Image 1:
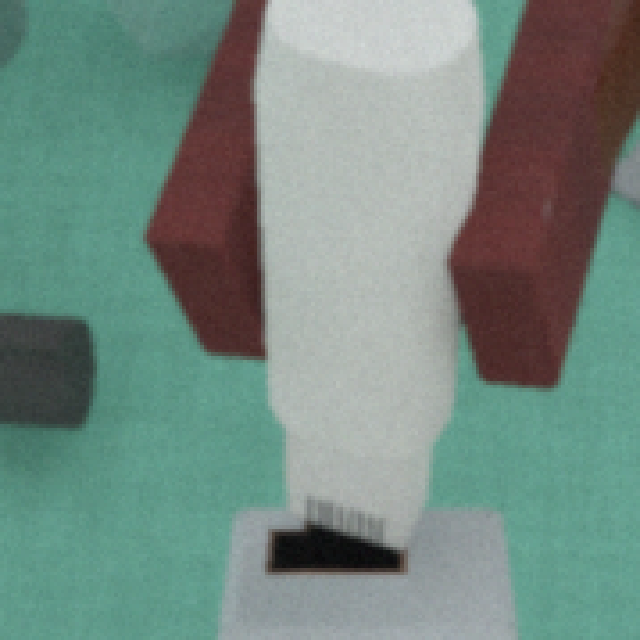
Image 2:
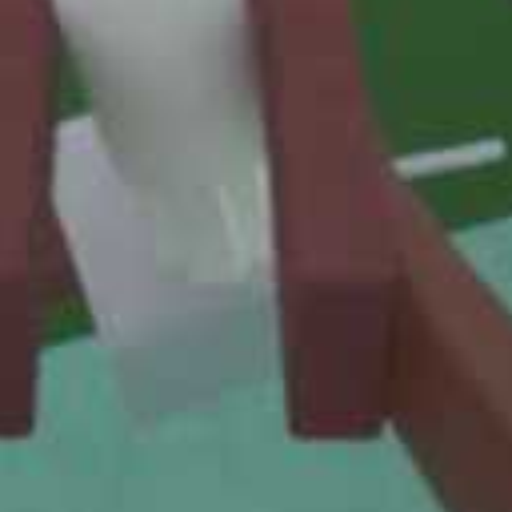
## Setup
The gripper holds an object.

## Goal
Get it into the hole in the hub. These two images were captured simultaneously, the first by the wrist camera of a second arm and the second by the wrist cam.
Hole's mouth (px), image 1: [336, 551]
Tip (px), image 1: [357, 507]
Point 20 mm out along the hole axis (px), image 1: [334, 351]
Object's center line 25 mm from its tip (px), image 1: [363, 316]
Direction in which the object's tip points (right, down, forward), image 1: [-0.02, 0.53, 0.85]
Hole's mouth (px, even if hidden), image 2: [226, 203]
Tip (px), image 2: [221, 236]
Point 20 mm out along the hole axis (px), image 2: [222, 136]
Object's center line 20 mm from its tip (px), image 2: [181, 102]
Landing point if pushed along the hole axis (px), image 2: [221, 244]
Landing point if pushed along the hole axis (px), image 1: [357, 531]

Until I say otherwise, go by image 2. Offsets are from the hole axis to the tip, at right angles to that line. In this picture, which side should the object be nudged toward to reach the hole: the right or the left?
It should be nudged toward the right.

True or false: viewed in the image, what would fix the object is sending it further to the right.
True

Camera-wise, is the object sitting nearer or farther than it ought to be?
nearer

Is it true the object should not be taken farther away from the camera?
No

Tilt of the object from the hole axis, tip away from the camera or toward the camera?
Toward

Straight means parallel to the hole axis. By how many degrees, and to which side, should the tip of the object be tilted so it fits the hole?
8° to the left

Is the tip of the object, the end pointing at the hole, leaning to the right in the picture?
Yes

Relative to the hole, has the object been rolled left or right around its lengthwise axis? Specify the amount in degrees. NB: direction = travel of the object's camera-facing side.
20 degrees left

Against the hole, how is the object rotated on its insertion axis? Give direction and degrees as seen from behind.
Clockwise 20°

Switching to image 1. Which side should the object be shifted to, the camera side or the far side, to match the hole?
The camera side, 4 mm.
